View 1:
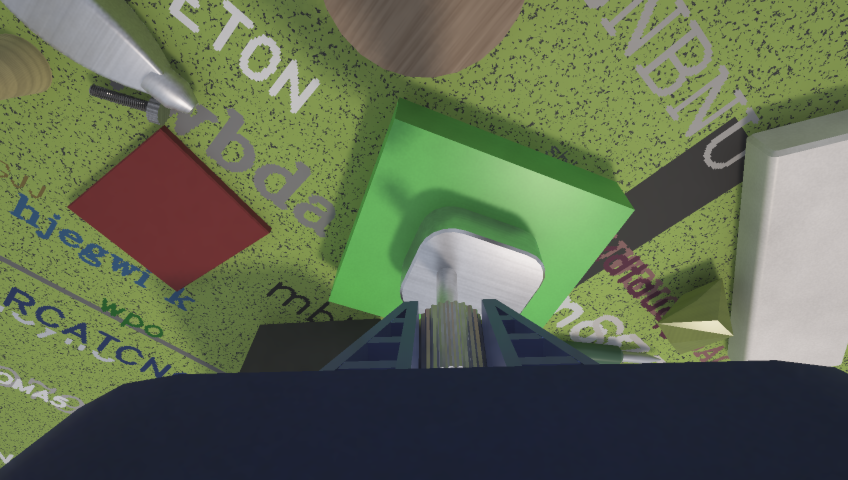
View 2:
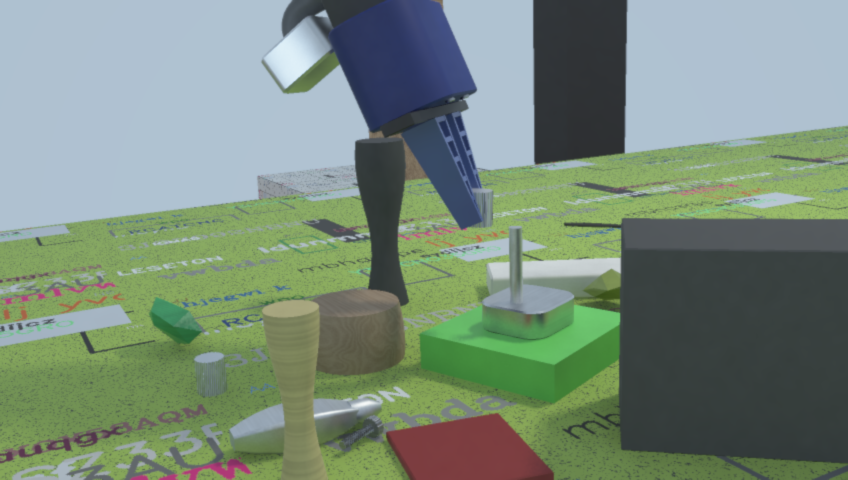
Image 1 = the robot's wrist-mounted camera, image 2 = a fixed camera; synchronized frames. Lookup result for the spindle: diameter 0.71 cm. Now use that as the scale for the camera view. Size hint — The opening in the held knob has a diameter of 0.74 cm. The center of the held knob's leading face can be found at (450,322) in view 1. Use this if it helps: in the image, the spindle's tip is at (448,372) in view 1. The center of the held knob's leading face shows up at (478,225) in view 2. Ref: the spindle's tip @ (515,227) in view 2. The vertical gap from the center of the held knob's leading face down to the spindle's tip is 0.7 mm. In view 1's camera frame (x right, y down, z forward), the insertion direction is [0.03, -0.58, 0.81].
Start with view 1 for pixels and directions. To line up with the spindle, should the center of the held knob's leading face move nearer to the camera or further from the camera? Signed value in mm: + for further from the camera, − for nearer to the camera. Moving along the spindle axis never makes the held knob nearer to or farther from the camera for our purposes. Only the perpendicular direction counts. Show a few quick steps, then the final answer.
View 1: leading end at (450,322), spindle at (448,372)
View 2: leading end at (478,225), spindle at (515,227)
Let g be the gap along the axis, d the offset away from view 1's camera, and s the offset to the right in view 1
s ≈ 0.7 mm
In view 1 it looks -12.0 mm out along the axis: 0.79 g + 0.62 d = -12.0
In view 2 it looks -19.9 mm across the axis (right is positive): 0.99 d + 0.15 s = -19.9
Solving: g = 0.7 mm, d = -20.2 mm
So: 20.2

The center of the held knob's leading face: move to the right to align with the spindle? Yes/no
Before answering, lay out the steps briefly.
Leading end at (450,322), spindle at (448,372)
Gap along the axis ≈ 0.7 mm
Pushed straight on, it lands at (450,320)
Its miss has a component of 2.6 px to the right
Scale that way ≈ 3.82 px/mm
Offset = 2.6 / 3.82 = 0.7 mm
So: No
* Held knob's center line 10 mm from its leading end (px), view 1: (452,355)
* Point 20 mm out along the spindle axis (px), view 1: (450,441)
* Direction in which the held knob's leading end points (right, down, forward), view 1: [0.00, -0.61, 0.79]
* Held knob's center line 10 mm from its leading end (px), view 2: (478,206)
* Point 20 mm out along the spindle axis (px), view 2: (514,190)
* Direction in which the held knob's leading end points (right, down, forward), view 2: [0.00, 0.98, 0.22]
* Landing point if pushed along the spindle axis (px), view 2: (478,226)
